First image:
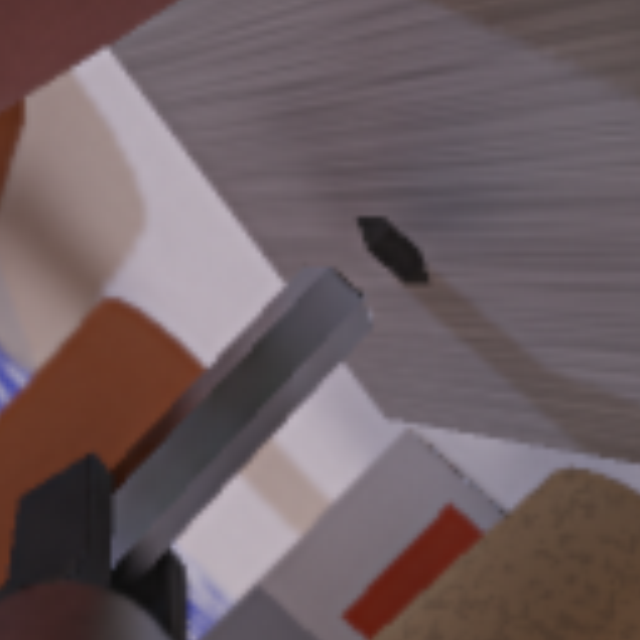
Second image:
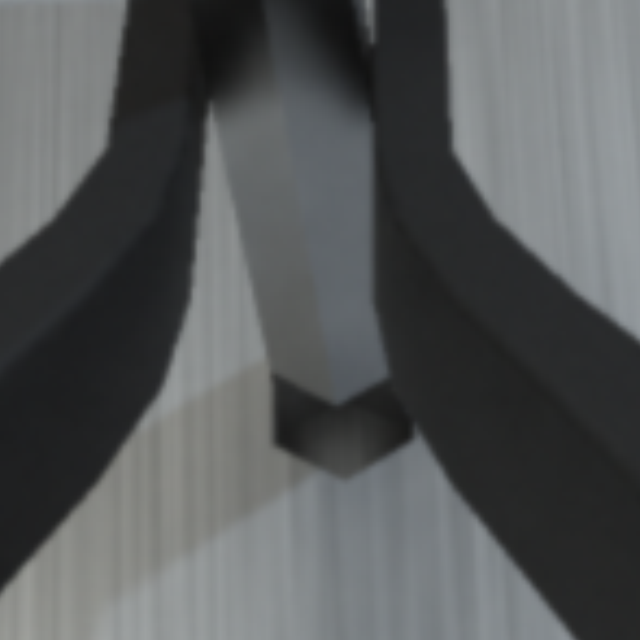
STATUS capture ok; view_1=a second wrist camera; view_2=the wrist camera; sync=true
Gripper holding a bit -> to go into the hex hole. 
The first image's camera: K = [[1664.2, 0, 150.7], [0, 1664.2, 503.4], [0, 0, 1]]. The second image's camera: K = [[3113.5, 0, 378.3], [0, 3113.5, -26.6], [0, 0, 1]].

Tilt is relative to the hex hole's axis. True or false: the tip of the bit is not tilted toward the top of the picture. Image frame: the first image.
False
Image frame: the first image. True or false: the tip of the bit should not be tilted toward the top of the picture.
True
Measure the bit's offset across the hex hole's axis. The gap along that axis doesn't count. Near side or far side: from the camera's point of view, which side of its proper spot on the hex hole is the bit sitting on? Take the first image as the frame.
Far side
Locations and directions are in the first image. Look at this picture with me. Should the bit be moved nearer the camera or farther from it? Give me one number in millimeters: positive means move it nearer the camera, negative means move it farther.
+1 mm
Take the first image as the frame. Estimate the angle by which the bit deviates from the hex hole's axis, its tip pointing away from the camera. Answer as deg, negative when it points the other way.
-1
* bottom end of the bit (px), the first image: [342, 292]
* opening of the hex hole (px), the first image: [393, 250]
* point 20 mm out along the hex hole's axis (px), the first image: [235, 404]
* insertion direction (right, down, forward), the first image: [0.70, -0.69, 0.19]
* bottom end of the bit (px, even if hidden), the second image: [337, 338]
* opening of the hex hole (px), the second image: [342, 404]
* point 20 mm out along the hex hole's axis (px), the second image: [332, 246]
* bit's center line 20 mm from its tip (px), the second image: [308, 167]
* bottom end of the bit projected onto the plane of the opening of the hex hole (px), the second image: [340, 379]
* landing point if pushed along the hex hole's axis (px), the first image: [384, 251]
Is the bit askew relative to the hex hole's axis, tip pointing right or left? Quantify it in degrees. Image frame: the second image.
3 degrees right
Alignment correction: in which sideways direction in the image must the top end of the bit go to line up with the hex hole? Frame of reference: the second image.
Right
